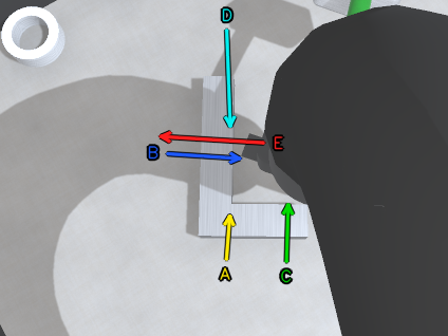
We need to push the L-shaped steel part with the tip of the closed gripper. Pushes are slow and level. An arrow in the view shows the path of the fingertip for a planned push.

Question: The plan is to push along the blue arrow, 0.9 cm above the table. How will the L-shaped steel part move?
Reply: It slides, and turns clockwise by about 20° (seen from above).
